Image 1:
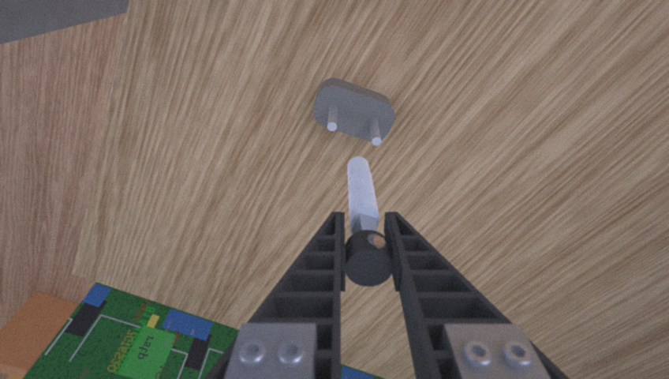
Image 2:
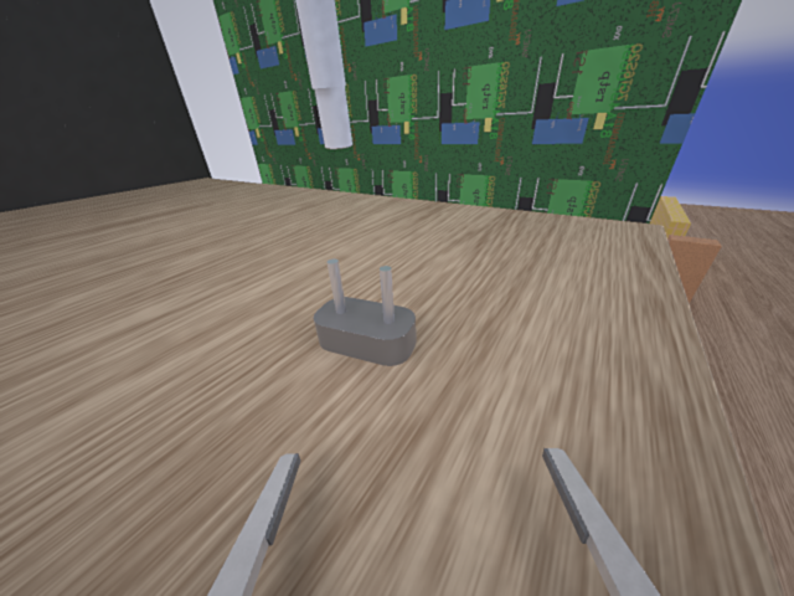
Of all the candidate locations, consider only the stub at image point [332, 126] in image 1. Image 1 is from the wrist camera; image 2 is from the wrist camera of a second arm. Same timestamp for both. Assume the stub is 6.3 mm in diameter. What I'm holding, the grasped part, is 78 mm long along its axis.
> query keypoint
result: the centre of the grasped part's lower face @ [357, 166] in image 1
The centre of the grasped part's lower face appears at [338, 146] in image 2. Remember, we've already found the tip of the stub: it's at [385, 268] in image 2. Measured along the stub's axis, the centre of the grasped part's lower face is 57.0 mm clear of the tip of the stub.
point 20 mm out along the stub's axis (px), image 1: [331, 140]
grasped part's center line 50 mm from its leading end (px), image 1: [363, 220]
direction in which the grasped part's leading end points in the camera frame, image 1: [0.01, -0.48, 0.88]
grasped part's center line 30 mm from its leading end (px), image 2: [323, 49]
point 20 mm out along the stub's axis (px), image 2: [382, 230]
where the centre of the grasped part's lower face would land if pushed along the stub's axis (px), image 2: [355, 272]
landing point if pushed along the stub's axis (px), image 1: [354, 121]
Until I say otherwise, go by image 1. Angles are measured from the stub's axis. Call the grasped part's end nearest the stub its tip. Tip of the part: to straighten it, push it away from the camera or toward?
Toward
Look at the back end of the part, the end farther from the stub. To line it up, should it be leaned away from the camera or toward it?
Away
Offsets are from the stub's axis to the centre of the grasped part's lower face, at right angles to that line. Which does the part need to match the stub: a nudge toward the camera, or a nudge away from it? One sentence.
It needs a nudge away from the camera.
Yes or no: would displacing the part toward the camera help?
No
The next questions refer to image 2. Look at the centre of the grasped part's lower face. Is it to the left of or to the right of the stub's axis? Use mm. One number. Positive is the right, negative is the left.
-15.3
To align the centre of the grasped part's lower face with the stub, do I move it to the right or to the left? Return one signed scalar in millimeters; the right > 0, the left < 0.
15.3
